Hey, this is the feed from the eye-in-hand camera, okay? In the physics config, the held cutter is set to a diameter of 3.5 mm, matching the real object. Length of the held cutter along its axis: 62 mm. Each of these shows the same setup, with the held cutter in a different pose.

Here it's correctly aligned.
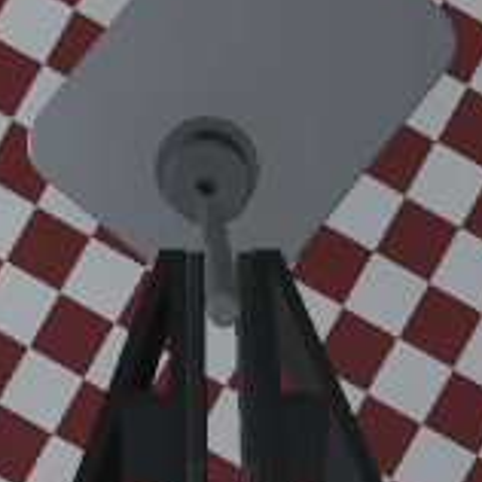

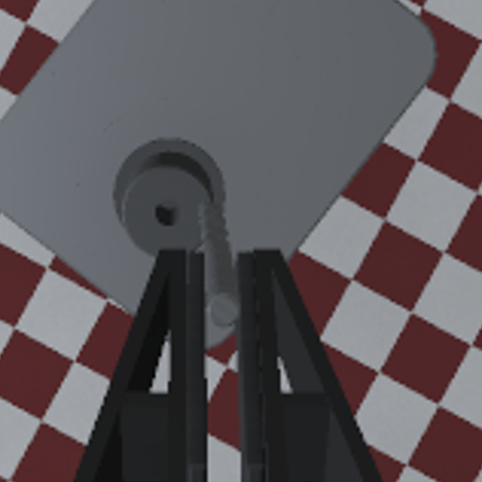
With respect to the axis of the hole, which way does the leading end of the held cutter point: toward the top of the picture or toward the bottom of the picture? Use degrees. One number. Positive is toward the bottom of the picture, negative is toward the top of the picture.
0
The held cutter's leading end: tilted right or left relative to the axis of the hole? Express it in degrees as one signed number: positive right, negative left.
0
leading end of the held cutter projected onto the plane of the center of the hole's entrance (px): (211, 202)

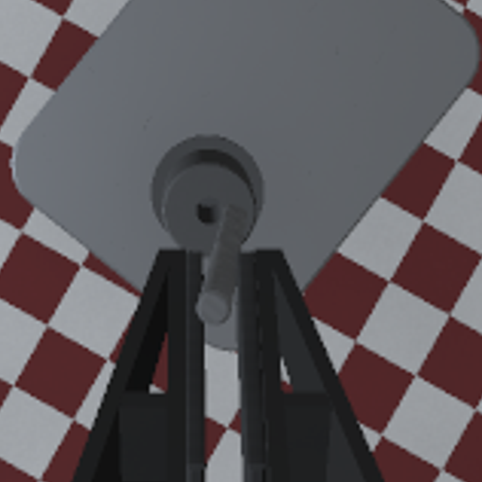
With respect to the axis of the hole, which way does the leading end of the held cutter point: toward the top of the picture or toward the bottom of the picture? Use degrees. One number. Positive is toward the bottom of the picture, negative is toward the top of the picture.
+1
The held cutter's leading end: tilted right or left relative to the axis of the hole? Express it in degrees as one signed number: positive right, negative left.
+4
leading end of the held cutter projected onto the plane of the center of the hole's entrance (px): (235, 209)

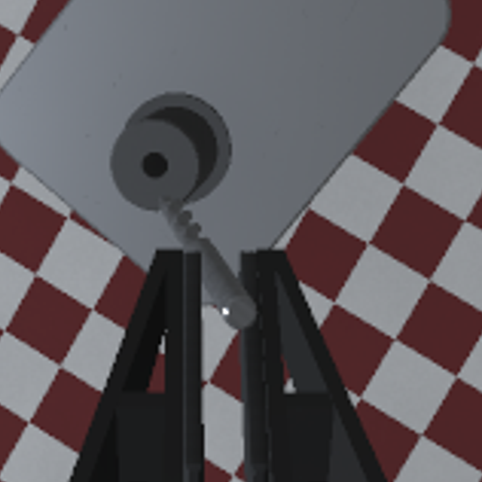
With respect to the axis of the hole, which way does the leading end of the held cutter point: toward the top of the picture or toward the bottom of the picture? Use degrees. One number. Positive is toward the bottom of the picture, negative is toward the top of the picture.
0
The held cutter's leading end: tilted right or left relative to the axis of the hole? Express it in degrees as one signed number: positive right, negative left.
-17
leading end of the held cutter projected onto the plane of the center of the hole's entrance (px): (178, 196)

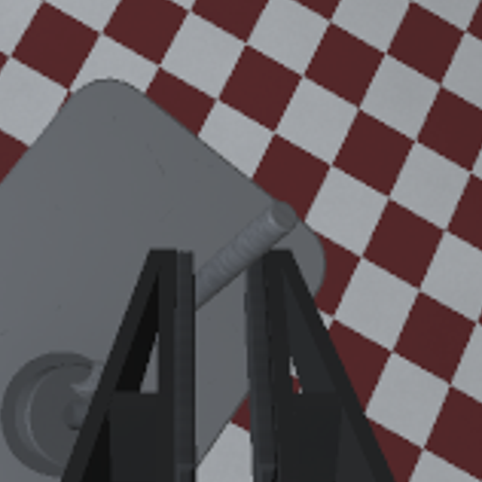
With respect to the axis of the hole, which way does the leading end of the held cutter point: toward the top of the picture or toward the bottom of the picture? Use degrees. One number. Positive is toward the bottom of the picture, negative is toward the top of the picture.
+17
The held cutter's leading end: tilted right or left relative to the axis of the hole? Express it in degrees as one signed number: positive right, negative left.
-12
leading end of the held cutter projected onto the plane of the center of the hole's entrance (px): (78, 390)

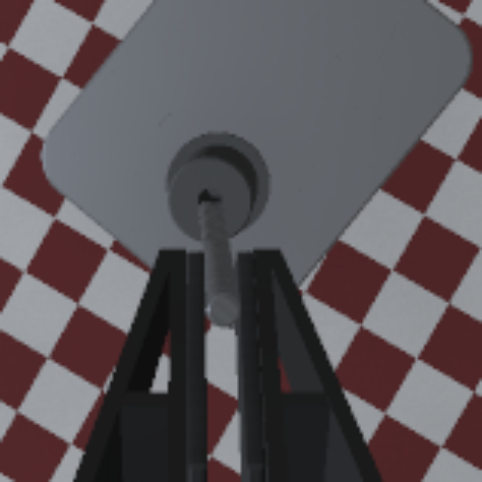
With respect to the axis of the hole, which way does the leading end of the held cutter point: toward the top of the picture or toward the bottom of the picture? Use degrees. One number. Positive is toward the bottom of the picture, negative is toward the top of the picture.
0
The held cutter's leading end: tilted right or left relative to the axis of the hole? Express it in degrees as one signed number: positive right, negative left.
-6
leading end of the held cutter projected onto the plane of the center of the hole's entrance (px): (223, 184)

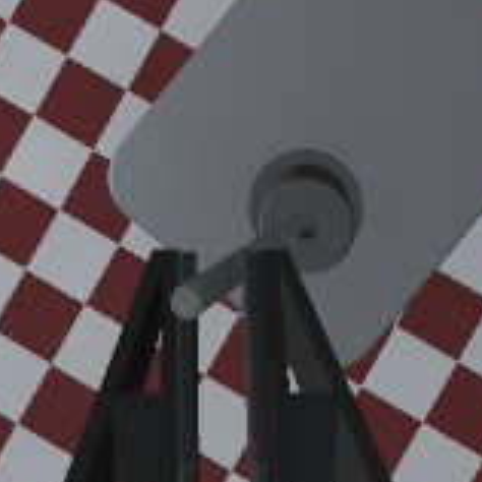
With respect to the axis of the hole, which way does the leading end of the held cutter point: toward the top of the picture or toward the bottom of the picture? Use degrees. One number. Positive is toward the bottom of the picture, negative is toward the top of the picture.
+2
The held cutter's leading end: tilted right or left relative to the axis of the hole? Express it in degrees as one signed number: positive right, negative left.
+12
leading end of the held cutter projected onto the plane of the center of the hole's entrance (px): (301, 220)

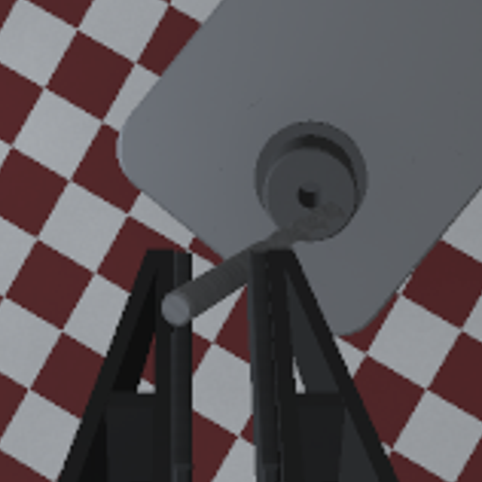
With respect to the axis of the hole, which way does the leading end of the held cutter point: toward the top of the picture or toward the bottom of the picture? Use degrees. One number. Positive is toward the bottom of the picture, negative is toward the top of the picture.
0
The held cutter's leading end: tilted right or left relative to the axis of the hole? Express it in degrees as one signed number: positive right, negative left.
+16
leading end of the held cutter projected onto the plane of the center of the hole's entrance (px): (334, 202)
